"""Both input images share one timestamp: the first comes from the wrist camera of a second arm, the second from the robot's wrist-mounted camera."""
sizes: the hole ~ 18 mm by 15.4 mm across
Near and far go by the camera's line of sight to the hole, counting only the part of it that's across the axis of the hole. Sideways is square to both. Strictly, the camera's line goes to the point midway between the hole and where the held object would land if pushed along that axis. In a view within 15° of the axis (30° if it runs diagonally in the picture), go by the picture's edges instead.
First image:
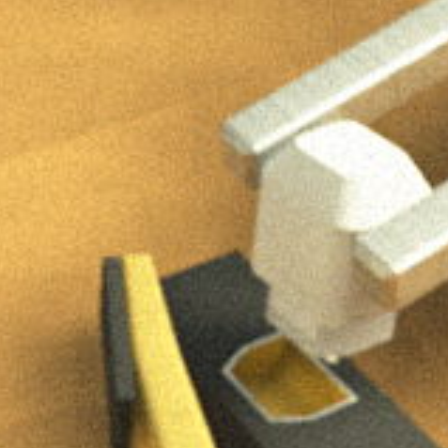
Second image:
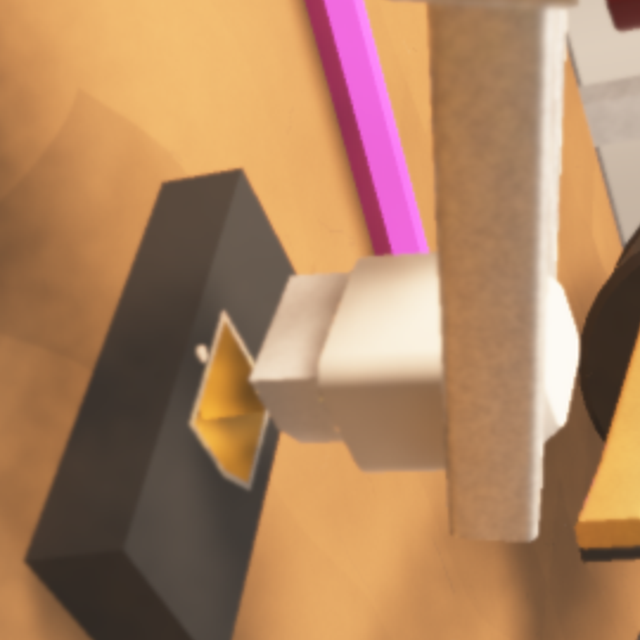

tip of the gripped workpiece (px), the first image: (322,325)
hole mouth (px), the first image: (284,379)
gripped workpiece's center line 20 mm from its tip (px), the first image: (338,229)
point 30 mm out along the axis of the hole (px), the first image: (318,250)
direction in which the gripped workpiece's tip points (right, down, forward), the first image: [0.03, 0.78, 0.63]
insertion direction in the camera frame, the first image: [-0.03, 0.72, 0.70]
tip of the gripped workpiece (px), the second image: (291,367)
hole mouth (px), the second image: (234,409)
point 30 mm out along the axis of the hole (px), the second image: (454,378)
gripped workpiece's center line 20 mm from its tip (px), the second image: (440,360)
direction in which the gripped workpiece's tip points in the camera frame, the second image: [-0.95, 0.04, 0.30]
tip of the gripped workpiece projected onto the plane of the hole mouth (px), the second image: (214,378)
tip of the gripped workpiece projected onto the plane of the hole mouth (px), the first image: (310,367)
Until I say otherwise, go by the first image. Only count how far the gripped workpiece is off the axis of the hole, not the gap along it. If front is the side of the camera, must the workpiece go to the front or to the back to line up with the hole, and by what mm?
To the front, 5 mm.
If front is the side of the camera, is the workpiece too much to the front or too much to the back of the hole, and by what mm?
Too much to the back, 5 mm.
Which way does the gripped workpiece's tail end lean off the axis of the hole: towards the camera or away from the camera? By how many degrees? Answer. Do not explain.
away, 4°
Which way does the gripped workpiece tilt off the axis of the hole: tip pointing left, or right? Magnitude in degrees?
right, 5°
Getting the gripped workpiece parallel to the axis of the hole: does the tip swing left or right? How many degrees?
left, 5°
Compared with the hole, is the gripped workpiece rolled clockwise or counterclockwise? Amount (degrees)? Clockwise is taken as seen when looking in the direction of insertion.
0°
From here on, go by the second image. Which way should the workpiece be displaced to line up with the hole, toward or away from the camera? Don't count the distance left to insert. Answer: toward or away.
away
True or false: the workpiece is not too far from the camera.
True
